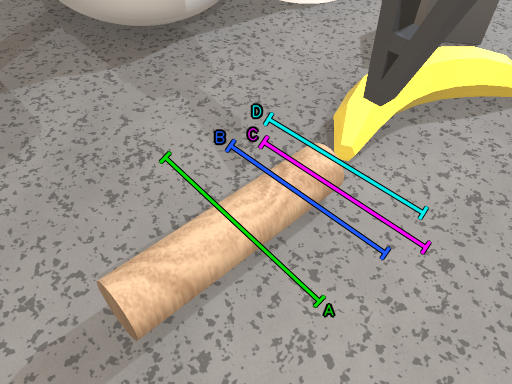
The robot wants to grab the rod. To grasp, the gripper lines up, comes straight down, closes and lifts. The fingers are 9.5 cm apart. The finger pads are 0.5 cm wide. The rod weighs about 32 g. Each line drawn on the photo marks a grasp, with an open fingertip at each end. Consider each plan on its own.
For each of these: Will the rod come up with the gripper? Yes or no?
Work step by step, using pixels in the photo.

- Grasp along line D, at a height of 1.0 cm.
Open fingertips: (268, 119) and (423, 213)
Way in: clear.
Between the pads: nothing. They close 0.9 cm to the side of it.
Answer: No

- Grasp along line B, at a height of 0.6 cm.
Open fingertips: (230, 145) and (385, 253)
Way in: clear.
The fingers overlap it by 1.9 cm from their tips.
Width at the pads: 2.4 cm
Once gripped, the pads press on it head-on.
Weight: about 32 g
Center of mass: (236, 227), 3.9 cm horizontally from the middle of where it's gripped
The pads can hold that.
Answer: Yes

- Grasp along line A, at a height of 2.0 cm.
Open fingertips: (165, 157) and (319, 301)
Way in: clear.
The fingers overlap it by 0.4 cm from their tips.
They meet a corner or a slope.
That's too steep for friction to hold.
Answer: No
